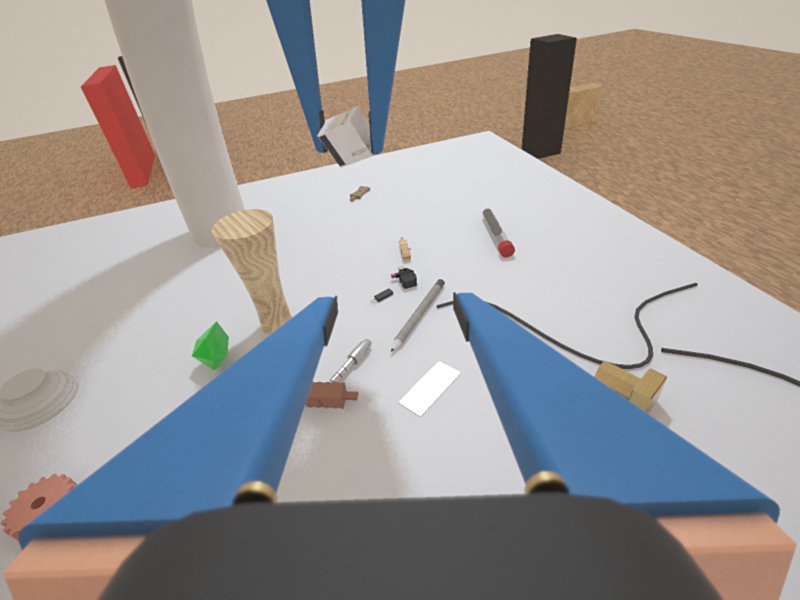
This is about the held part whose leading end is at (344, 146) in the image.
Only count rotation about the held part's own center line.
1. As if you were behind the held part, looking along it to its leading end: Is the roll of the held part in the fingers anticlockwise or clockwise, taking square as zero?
clockwise
